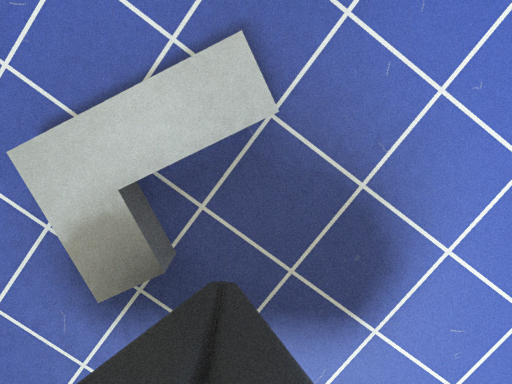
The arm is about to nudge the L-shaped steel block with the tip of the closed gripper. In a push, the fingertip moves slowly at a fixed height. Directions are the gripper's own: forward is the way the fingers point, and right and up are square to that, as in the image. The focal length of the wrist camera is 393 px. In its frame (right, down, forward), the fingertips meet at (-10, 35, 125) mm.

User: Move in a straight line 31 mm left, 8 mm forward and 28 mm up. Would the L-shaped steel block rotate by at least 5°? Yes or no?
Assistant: Yes

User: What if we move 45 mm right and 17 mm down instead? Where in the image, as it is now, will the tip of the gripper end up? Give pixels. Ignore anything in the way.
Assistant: (358, 345)
